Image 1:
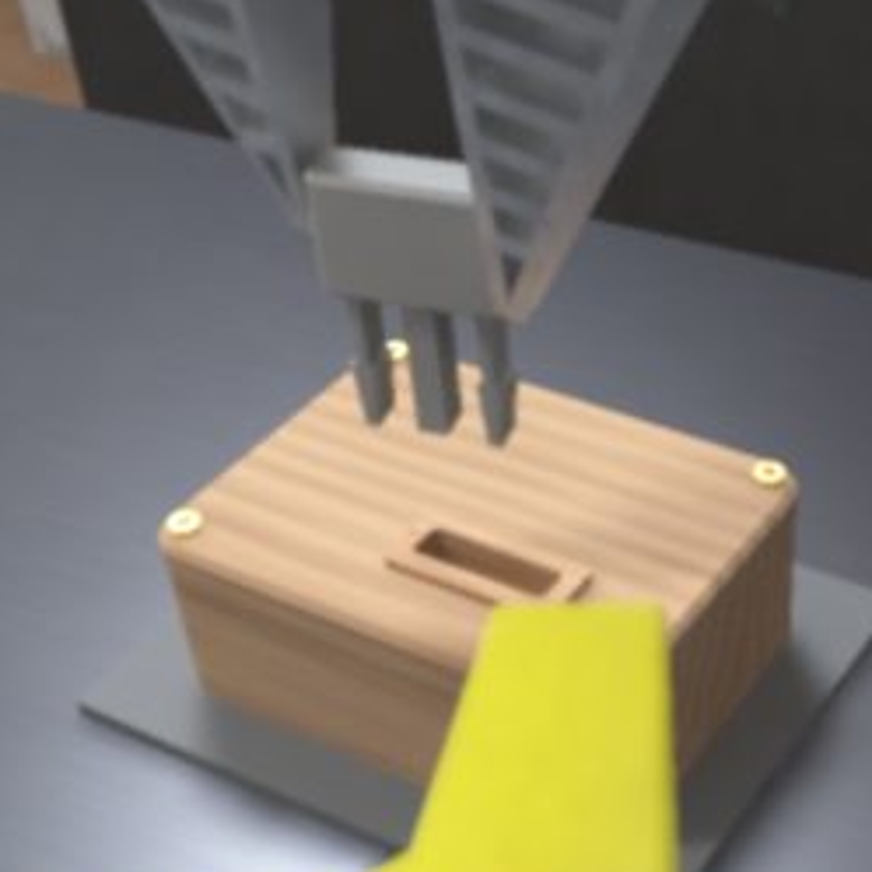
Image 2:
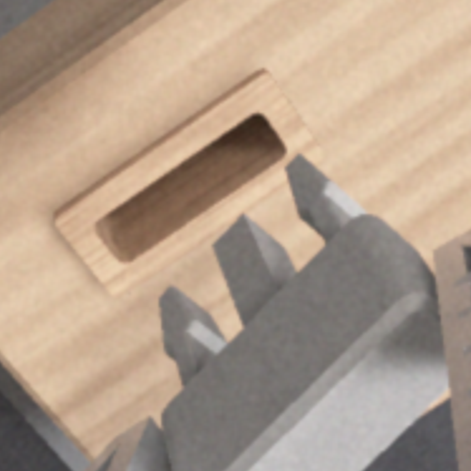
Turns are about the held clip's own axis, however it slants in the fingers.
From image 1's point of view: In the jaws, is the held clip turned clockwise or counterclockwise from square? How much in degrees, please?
counterclockwise, 12°
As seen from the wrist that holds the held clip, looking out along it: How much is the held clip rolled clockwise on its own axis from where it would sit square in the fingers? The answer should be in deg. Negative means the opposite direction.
-12
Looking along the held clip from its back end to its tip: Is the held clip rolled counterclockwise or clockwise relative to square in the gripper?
counterclockwise
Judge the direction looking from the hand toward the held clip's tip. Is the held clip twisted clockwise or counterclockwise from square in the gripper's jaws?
counterclockwise
